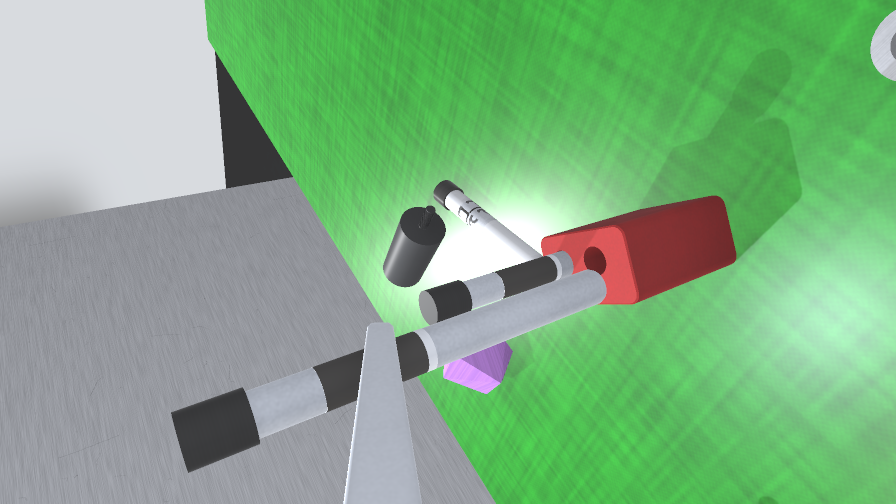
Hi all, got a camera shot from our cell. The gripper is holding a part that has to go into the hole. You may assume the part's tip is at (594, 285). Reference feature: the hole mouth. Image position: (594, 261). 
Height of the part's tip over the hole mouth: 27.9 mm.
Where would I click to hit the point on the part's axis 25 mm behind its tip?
(511, 317)

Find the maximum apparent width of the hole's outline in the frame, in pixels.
30

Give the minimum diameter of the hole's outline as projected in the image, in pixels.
21

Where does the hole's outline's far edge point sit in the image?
(585, 264)

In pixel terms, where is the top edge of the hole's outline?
(589, 246)

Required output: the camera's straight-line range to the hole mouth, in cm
18.1 cm

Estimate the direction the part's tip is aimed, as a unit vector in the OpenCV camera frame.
[0.86, -0.25, 0.45]

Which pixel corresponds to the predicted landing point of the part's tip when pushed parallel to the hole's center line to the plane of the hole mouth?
(669, 258)

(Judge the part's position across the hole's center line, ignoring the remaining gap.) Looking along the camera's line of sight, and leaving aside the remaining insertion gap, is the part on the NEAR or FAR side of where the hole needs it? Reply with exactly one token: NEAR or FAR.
NEAR

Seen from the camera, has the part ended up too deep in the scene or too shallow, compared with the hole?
Too shallow

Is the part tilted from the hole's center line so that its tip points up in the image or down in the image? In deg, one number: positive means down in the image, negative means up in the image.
-1

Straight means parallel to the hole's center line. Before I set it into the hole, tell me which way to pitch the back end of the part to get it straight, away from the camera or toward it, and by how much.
Toward the camera by 3°
